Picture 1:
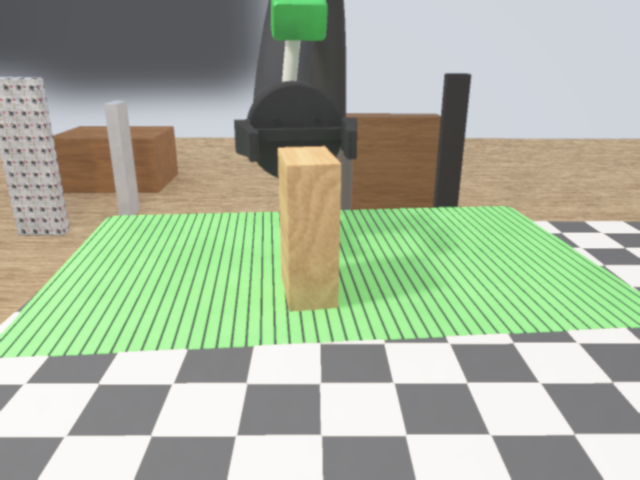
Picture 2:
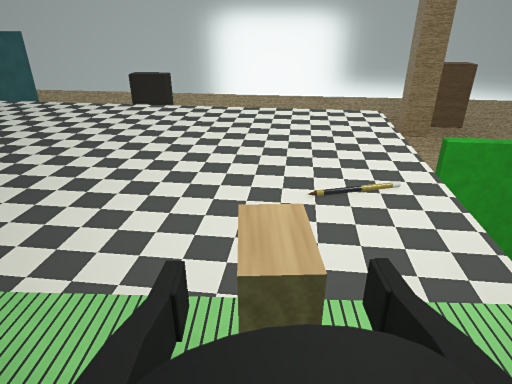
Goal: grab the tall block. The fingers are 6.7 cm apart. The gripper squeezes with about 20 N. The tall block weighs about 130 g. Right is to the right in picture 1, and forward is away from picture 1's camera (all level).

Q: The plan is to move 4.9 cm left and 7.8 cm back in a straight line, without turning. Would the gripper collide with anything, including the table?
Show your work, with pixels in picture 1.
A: Path of the gripper's tip: (304, 146) to (218, 170)
Height above the table: 10.3 cm to 10.3 cm
After 2.8 cm, a finger hits the tall block at (328, 151).
Answer: Yes
